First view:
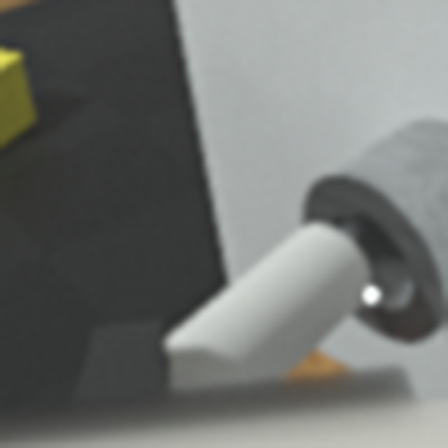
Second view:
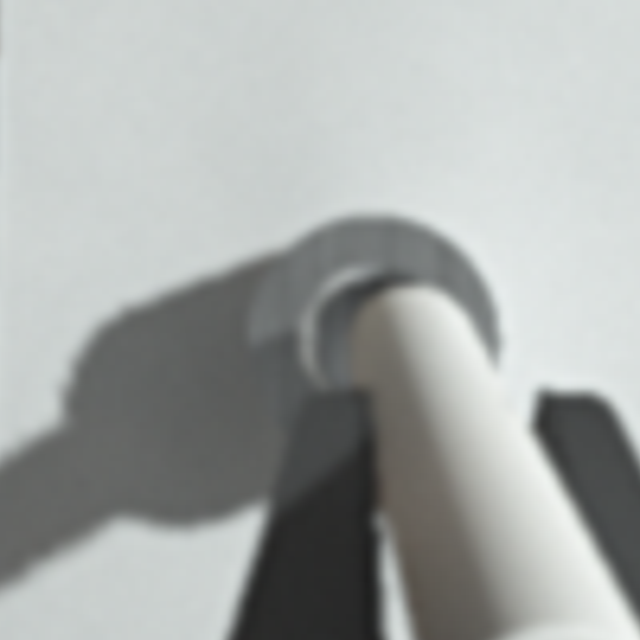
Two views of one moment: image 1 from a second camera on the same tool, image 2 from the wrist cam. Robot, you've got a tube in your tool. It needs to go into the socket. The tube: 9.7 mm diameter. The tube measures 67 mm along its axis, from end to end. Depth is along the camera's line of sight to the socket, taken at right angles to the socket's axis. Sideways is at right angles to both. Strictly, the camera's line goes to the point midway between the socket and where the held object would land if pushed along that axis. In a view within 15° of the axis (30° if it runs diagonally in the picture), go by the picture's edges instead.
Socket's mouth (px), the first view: [369, 259]
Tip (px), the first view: [329, 267]
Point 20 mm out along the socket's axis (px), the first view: [235, 353]
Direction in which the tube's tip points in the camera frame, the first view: [0.64, -0.32, 0.70]
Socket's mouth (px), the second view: [374, 339]
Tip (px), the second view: [410, 349]
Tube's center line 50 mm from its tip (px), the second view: [502, 592]
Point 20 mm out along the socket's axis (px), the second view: [373, 347]
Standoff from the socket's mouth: 6 mm
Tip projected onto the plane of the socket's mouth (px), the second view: [409, 347]
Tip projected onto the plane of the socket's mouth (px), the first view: [370, 239]

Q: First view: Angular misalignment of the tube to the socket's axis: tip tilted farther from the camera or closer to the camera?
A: Farther

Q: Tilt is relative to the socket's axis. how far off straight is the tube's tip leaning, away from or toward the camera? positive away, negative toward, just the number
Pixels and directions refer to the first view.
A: +11.4°

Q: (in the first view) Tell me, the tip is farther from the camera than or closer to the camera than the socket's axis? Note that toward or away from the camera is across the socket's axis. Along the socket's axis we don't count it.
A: Closer

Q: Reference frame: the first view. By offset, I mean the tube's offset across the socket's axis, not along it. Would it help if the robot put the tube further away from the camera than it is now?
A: Yes

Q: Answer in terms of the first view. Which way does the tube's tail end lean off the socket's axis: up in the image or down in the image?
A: Down

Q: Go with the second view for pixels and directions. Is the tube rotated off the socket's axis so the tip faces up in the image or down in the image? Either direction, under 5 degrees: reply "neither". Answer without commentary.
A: Up

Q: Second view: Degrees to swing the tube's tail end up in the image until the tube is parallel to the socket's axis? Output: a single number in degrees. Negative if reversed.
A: 11.7

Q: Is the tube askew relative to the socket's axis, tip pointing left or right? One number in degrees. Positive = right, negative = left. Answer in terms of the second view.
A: -4.0

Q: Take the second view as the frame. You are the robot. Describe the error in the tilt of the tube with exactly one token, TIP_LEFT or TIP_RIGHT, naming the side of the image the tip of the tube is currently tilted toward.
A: TIP_LEFT
